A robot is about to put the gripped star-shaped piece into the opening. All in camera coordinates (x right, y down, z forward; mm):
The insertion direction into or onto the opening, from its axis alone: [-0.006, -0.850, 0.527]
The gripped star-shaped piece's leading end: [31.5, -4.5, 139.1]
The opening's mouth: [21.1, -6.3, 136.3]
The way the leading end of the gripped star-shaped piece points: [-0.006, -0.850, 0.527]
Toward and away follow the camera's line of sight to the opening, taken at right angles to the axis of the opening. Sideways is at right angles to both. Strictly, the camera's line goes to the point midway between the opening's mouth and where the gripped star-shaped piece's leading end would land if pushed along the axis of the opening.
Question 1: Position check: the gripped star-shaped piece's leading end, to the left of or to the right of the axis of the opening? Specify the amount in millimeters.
right, 9 mm

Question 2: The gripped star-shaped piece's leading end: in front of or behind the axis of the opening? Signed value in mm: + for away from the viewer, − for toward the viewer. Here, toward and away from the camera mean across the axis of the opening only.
6

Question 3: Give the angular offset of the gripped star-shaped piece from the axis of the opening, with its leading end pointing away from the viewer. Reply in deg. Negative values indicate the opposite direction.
0
